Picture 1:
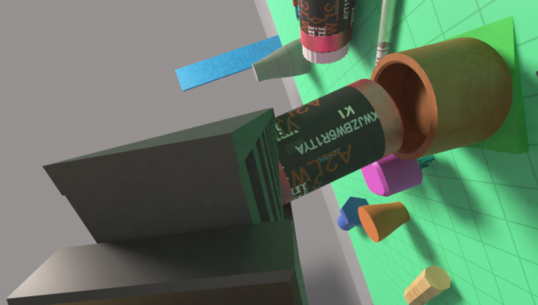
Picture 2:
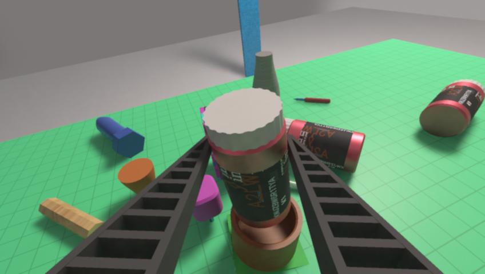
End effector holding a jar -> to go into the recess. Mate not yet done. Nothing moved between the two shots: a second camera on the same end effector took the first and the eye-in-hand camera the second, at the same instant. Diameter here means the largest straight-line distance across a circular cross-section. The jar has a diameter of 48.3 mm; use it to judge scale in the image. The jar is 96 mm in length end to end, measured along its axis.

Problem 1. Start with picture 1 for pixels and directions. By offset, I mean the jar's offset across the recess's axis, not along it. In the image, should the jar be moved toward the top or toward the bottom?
Top
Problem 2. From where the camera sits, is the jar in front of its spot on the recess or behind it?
behind
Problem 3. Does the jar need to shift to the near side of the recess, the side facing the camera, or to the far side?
near
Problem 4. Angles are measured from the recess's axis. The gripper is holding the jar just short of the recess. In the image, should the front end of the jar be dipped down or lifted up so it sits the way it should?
down
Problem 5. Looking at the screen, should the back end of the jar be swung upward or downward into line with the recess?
upward
